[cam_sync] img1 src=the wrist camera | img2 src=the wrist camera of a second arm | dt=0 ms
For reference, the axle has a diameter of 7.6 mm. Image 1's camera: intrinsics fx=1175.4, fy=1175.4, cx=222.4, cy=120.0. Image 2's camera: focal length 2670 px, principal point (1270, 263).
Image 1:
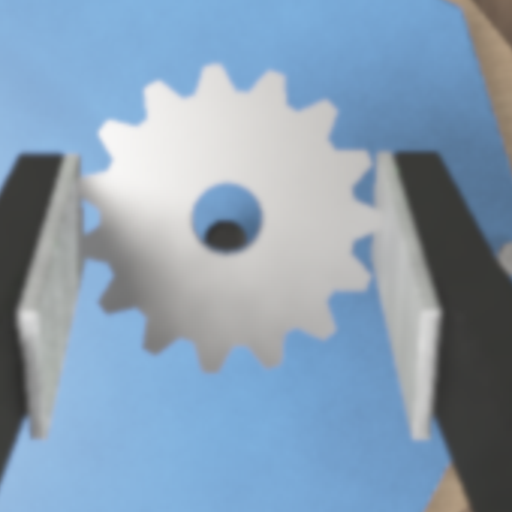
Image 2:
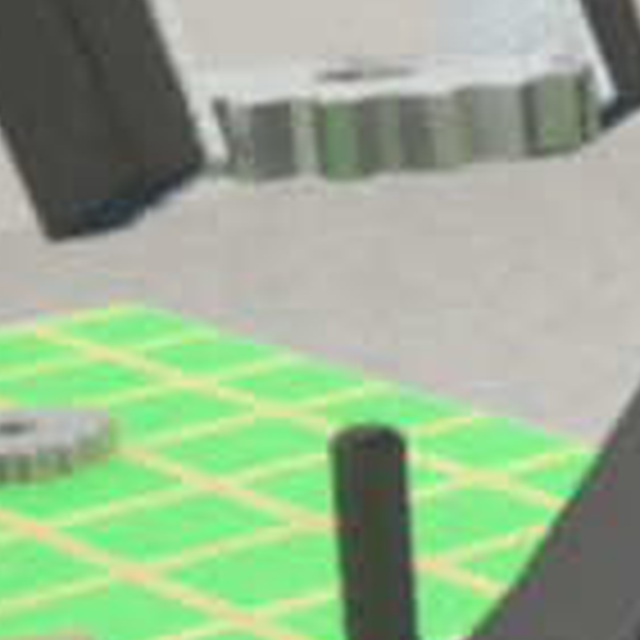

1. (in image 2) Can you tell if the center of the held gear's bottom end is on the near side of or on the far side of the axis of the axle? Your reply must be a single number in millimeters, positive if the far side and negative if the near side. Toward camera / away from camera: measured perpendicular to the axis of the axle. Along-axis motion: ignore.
-3.4

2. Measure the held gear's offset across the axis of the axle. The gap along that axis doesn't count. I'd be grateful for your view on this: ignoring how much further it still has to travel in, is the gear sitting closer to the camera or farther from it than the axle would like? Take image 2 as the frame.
closer

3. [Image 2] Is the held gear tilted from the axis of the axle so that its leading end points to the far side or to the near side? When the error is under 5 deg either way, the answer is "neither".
neither

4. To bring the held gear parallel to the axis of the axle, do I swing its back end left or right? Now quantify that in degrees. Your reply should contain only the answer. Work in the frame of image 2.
1 deg right

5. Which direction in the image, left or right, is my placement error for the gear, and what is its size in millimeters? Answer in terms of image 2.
Right, 2.4 mm

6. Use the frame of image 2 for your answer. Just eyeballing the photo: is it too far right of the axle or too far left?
It's too far right.
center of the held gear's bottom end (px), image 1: (227, 216)
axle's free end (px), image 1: (225, 241)
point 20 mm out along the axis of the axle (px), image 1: (226, 244)
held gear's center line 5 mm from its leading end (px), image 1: (227, 218)
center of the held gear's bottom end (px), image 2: (372, 149)
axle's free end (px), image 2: (366, 427)
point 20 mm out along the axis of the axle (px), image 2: (352, 232)
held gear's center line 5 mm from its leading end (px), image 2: (367, 97)
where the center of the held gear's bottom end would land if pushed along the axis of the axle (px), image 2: (392, 435)
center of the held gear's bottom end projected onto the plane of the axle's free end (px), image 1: (225, 217)

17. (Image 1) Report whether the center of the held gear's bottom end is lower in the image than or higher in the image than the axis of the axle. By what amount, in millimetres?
4.1 mm higher

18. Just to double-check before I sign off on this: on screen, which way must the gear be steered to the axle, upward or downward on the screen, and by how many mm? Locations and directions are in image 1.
Downward, 4.1 mm
